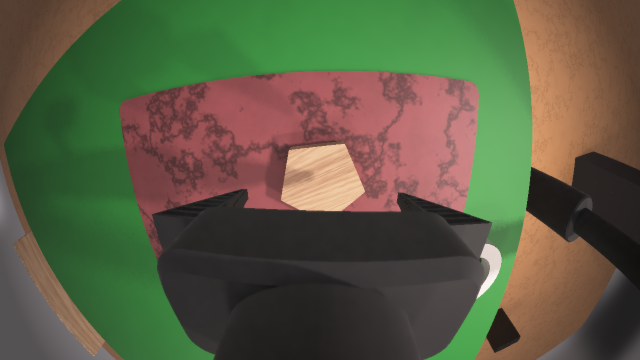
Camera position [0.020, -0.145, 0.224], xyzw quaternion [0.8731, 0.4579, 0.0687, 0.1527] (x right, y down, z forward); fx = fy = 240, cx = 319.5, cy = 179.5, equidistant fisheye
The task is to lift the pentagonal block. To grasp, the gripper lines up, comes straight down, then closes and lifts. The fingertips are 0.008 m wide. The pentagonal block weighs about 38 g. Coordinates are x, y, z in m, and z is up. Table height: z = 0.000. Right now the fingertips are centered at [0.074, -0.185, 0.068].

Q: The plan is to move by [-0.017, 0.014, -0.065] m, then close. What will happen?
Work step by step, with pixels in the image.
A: Open fingertips: [267, 146] and [382, 149]
Their height above the table: 0.003 m
Way in: clear.
The fingers overlap it by 0.011 m from their tips.
Width at the pads: 0.053 m
Once gripped, the pads press on it about 20° from head-on.
Weight: about 38 g
Center of mass: [321, 180], 0.033 m horizontally from the middle of where it's gripped
The pads can hold that.
Answer: It's held firmly, and lifts cleanly.

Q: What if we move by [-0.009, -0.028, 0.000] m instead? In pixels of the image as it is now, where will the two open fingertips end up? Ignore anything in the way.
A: [215, 203] and [359, 208]

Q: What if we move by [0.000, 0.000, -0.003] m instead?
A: [249, 192] and [396, 196]
